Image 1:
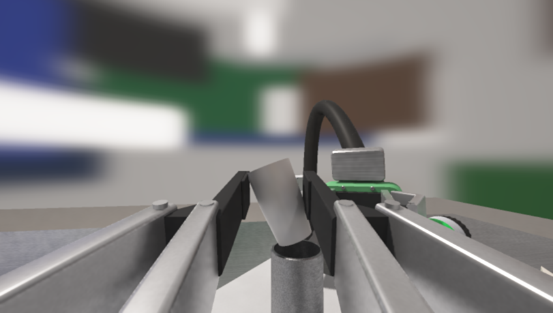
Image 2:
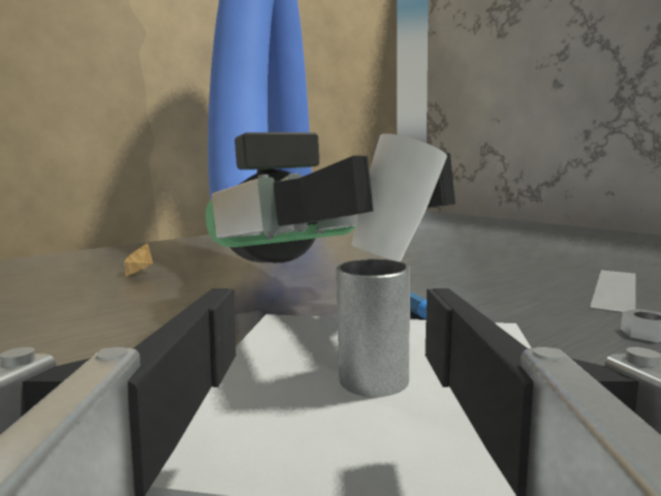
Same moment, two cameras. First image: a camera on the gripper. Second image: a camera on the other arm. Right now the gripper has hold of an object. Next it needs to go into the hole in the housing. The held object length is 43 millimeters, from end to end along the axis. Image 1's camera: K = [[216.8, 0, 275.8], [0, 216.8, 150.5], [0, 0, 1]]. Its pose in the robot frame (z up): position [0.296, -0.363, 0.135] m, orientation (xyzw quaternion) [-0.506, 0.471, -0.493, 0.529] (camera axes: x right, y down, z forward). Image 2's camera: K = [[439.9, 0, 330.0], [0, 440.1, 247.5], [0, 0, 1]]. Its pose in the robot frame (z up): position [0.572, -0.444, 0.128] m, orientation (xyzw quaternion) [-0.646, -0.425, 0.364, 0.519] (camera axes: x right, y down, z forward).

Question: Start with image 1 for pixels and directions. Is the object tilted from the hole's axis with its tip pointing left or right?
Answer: right

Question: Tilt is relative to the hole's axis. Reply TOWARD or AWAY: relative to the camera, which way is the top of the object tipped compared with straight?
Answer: AWAY

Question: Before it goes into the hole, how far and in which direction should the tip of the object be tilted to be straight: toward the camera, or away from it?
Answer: 2° away from the camera

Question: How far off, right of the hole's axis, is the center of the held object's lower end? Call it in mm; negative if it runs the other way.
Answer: -1

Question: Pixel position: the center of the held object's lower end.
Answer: x=294, y=237

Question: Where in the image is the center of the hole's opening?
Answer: x=296, y=248

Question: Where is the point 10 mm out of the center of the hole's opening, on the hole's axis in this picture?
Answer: x=296, y=230

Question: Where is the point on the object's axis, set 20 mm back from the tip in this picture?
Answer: x=282, y=203

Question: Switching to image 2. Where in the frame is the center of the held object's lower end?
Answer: x=375, y=252

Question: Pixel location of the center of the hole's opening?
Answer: x=372, y=266

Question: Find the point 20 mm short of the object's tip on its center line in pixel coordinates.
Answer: x=392, y=204

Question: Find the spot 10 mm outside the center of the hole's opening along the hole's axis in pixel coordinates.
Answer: x=372, y=242

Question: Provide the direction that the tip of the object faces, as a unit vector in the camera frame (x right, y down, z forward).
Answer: [-0.32, 0.94, 0.08]

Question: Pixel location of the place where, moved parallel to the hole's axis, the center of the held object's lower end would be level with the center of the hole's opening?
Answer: x=376, y=267

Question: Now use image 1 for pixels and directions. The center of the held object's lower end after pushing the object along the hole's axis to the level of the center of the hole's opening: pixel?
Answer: x=295, y=247

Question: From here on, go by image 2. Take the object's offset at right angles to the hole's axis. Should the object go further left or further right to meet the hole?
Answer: left
